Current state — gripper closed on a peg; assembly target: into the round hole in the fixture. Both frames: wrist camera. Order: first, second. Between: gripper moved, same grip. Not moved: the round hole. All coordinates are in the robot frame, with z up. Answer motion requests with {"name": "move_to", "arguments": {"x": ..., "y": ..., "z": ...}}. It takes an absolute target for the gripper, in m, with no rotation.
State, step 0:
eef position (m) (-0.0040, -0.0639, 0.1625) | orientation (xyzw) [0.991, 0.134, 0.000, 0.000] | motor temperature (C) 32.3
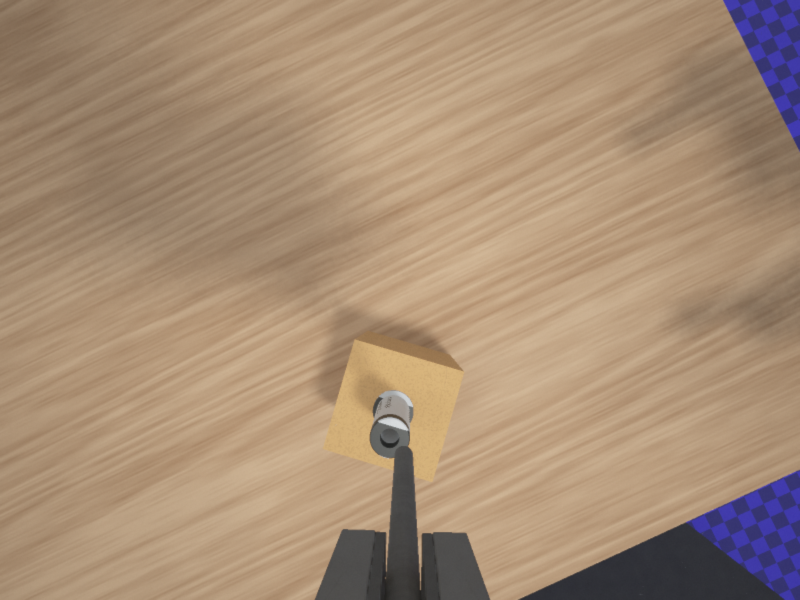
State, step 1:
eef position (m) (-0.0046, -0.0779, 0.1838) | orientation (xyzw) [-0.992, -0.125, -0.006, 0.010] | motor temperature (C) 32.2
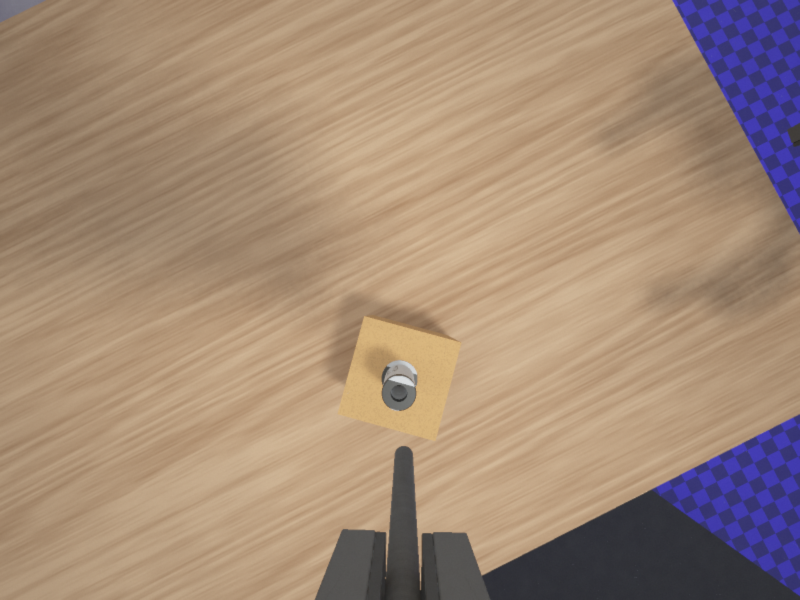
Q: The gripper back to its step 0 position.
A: {"name": "move_to", "arguments": {"x": -0.0040, "y": -0.0639, "z": 0.1625}}
